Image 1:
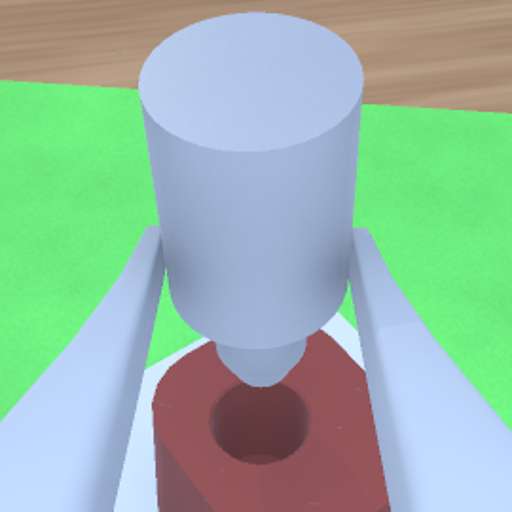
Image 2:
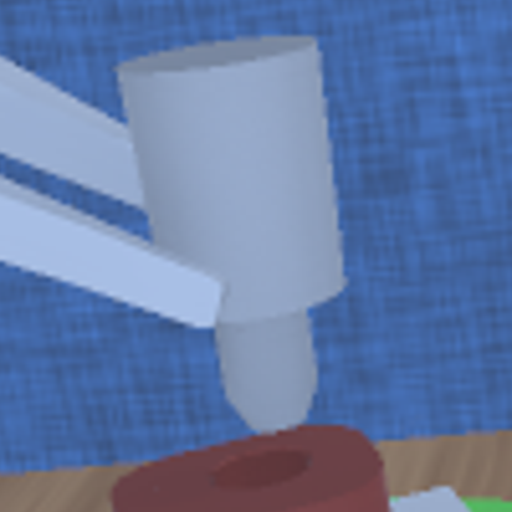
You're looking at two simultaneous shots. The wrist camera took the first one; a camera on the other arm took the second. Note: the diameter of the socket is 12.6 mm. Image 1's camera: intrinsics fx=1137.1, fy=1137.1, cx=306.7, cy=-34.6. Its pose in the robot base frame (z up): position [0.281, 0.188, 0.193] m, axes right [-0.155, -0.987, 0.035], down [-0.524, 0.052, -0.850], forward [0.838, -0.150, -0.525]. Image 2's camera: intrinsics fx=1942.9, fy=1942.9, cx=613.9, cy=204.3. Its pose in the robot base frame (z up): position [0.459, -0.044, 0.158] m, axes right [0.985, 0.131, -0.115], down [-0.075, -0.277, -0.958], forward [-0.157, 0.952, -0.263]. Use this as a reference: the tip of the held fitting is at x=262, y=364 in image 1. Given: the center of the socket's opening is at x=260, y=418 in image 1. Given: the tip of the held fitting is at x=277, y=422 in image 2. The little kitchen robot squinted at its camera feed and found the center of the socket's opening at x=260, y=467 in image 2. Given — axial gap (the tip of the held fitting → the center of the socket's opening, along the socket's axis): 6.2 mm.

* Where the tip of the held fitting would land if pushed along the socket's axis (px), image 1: x=261, y=395
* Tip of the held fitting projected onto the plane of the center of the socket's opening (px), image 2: x=285, y=467
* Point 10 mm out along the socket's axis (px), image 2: x=247, y=393
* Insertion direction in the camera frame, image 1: [-0.04, 0.85, 0.52]
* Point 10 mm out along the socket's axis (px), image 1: x=261, y=367
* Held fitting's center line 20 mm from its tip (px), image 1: x=258, y=254
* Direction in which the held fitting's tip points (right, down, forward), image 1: [0.00, 0.84, 0.54]
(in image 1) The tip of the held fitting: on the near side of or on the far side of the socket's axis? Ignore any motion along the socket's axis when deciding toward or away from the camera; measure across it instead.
Far side
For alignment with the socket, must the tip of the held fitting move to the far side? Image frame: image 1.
No
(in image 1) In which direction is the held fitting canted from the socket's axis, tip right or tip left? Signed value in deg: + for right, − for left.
2
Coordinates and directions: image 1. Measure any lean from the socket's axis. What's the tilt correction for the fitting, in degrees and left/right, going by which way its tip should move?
2° left
